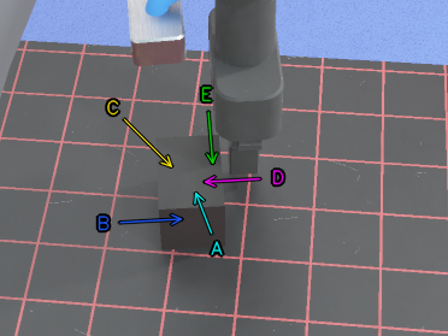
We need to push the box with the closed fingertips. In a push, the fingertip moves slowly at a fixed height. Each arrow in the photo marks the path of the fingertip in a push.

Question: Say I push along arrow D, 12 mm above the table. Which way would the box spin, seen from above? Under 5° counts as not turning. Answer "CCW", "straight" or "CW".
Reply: CCW
